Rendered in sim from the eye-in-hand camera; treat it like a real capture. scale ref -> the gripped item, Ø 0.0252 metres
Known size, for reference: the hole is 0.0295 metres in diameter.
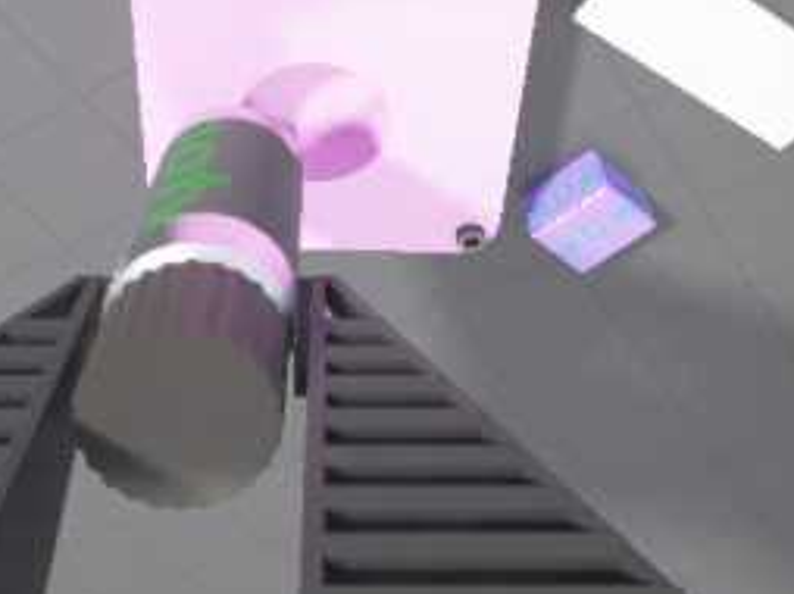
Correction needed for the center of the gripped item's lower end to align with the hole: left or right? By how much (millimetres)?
right, 14.1 mm
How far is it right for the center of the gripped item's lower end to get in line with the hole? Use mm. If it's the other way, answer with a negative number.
14.1
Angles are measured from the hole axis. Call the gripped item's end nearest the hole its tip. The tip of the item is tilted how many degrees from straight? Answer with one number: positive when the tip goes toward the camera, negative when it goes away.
-14.8°
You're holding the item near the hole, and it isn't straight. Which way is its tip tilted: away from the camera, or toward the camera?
away
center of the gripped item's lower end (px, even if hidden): (233, 166)
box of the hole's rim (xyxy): [238, 62, 391, 180]
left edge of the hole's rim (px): (238, 117)
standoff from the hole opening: 11.9 mm
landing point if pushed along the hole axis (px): (241, 119)
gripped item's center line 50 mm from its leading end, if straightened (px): (186, 469)
